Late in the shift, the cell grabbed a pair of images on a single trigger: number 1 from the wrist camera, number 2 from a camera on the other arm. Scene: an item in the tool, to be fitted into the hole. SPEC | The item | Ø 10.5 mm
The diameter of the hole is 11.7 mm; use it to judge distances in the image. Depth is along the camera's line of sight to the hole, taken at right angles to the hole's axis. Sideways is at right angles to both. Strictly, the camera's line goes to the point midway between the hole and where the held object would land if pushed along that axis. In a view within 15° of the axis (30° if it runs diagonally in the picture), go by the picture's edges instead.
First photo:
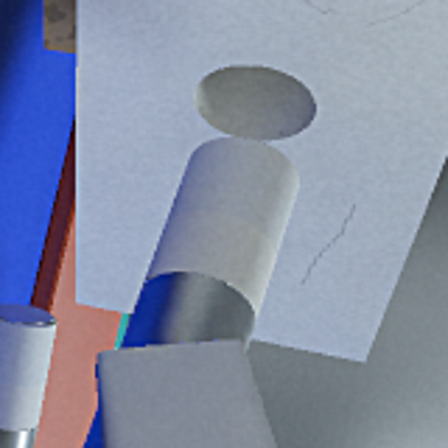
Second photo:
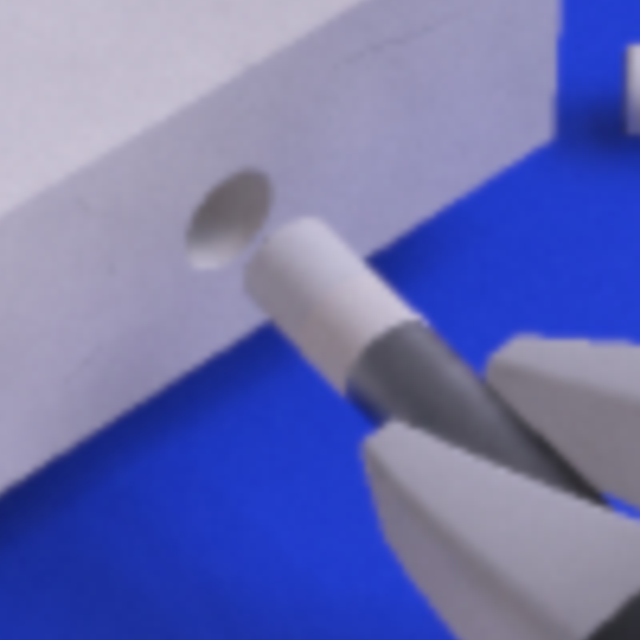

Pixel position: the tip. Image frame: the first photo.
[243, 172]
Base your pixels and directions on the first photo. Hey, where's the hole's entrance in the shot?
[253, 104]
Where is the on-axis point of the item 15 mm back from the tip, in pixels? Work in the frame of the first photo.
[202, 293]
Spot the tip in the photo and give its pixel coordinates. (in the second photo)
[283, 258]
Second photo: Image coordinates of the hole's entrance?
[229, 219]
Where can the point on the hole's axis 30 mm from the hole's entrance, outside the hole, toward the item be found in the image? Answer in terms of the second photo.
[437, 380]
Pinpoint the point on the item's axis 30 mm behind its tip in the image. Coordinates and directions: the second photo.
[476, 450]
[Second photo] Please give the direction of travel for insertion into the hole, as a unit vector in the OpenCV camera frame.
[-0.61, -0.49, 0.62]
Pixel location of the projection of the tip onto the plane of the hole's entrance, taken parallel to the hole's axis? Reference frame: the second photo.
[227, 215]
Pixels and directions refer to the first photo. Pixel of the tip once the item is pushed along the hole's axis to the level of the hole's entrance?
[260, 104]
